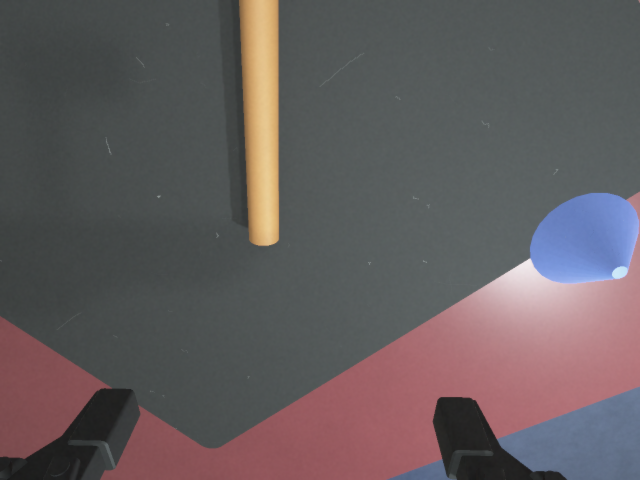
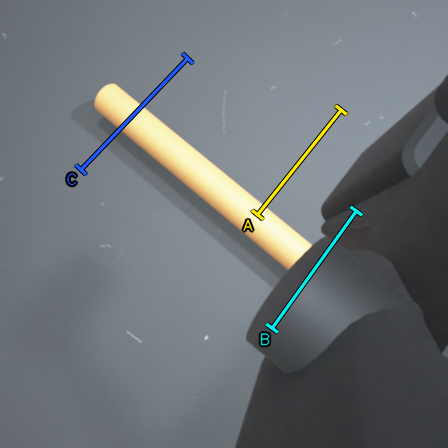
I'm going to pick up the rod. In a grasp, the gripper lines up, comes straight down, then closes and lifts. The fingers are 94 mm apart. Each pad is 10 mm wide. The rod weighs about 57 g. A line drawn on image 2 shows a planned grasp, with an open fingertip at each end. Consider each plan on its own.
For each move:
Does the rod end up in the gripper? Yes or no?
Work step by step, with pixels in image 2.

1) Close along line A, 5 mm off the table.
Open fingertips: (257, 214) and (341, 110)
Way in: a finger hits the rod at (262, 222).
Answer: No

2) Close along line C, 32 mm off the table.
Open fingertips: (81, 169) and (187, 58)
Way in: clear.
Between the pads: nothing. They close 11 mm short of it.
Answer: No
